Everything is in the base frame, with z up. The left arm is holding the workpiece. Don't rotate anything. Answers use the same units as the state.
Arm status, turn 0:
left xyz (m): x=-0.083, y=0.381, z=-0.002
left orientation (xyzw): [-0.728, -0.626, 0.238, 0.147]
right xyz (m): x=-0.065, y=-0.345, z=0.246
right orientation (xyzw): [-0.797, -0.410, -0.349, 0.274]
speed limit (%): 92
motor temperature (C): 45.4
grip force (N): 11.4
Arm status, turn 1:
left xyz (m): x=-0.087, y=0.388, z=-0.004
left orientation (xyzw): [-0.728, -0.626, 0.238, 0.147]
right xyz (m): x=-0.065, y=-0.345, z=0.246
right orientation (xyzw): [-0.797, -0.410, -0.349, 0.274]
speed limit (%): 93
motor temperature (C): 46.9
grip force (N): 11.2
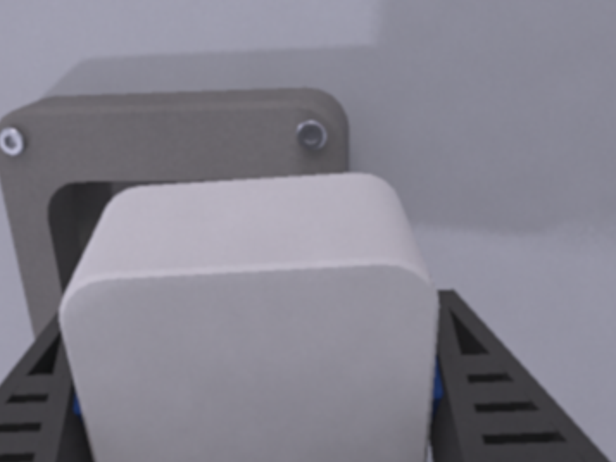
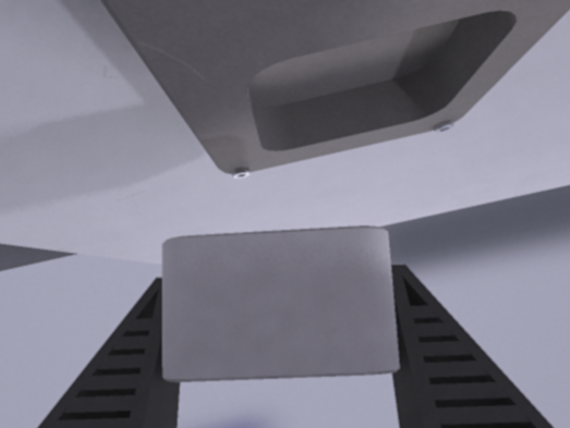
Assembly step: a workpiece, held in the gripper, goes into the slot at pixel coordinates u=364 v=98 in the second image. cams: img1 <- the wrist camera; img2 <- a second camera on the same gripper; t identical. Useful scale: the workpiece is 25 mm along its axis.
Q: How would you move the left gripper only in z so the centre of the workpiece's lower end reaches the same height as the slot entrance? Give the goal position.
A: x=-0.087, y=0.388, z=-0.029
